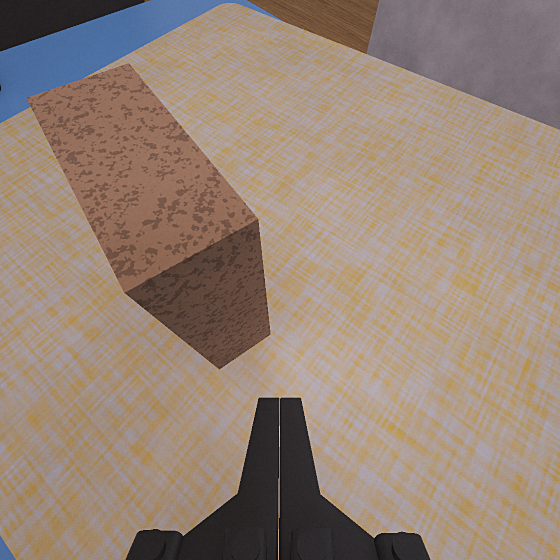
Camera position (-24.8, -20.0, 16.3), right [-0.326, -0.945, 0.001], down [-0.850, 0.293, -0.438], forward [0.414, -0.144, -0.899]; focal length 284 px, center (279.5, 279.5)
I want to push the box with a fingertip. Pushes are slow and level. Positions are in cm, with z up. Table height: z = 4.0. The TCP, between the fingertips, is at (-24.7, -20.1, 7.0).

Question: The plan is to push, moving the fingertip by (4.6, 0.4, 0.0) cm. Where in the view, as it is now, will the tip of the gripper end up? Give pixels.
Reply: (226, 289)

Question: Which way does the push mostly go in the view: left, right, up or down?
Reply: up

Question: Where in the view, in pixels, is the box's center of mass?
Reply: (184, 250)

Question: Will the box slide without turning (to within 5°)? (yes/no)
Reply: no
